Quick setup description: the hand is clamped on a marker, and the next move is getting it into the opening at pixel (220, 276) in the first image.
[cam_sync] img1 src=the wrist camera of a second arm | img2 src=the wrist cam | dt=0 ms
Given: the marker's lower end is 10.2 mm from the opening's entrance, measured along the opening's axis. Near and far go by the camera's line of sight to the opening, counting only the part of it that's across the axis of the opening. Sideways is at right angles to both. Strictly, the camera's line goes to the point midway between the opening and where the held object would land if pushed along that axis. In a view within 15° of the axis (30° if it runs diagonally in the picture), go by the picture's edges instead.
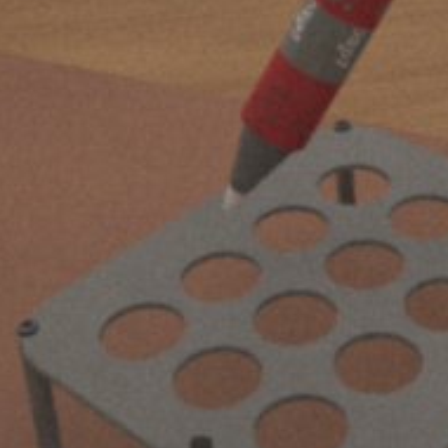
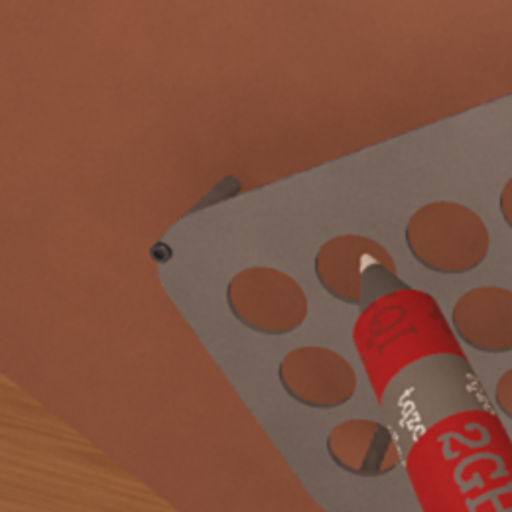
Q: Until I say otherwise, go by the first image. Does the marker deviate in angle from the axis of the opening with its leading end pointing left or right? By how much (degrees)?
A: Left, 32°
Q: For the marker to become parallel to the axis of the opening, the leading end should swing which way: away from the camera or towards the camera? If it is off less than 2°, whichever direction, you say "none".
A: none
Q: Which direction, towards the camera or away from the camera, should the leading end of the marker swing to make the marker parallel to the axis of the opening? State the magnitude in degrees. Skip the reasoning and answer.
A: Away, 1°
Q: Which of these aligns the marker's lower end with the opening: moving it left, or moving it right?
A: Left
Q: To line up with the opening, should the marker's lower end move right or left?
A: Left
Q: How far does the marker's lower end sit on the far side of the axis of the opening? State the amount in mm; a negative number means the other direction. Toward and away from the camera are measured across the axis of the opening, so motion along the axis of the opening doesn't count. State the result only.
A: 10.9
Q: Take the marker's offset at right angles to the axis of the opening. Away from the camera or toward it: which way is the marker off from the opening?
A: away
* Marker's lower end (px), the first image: (227, 207)
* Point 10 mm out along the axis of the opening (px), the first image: (216, 238)
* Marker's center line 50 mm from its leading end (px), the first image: (334, 23)
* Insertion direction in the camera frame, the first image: [0.04, 0.91, 0.42]
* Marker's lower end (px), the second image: (365, 257)
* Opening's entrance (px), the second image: (355, 270)
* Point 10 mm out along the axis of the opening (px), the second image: (340, 295)
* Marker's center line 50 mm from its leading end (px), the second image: (448, 432)
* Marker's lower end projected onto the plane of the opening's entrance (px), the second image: (379, 233)
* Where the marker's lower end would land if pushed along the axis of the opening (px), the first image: (231, 244)
